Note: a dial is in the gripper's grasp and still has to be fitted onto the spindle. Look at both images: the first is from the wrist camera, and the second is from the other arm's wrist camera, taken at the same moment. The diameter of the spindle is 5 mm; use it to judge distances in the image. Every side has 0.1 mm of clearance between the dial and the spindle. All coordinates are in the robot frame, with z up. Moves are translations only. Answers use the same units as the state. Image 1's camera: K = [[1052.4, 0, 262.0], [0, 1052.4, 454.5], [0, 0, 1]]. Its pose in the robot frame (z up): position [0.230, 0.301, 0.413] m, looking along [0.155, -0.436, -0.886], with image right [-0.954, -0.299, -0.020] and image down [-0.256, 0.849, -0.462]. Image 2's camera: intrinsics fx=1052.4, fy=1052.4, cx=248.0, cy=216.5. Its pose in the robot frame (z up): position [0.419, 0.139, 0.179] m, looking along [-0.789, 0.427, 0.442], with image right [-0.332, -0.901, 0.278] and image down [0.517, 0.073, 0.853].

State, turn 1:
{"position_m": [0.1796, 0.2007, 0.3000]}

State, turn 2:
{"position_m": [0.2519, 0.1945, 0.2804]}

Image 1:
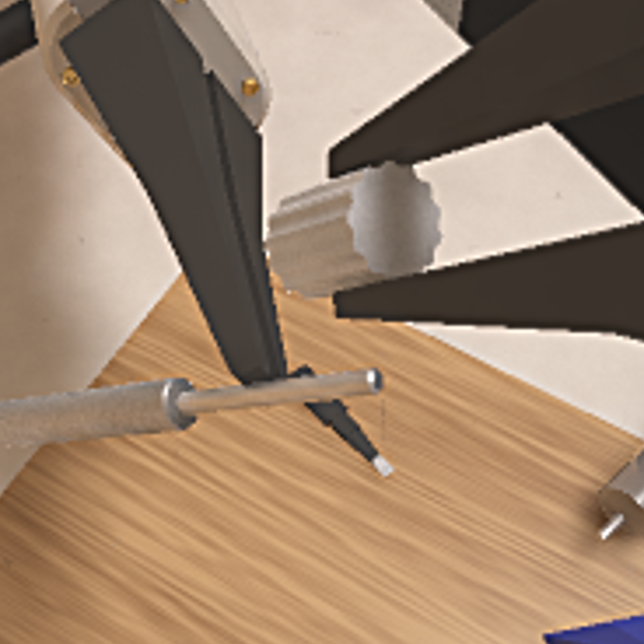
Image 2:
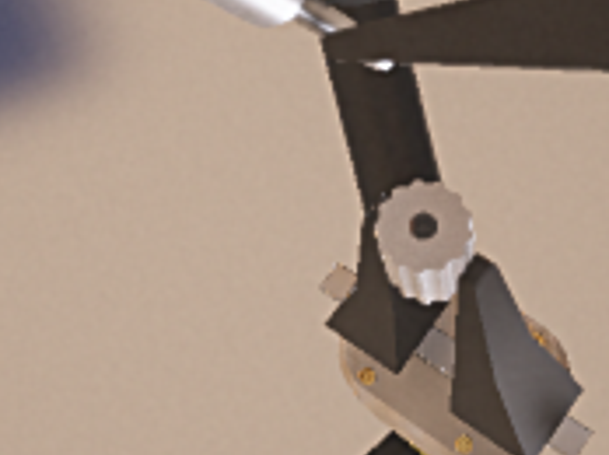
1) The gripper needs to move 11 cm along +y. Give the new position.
[0.2519, 0.3045, 0.2804]
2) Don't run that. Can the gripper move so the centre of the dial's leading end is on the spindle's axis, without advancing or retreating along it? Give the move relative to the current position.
[-0.0179, 0.0051, -0.0258]
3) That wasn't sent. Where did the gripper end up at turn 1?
[0.1796, 0.2007, 0.3000]
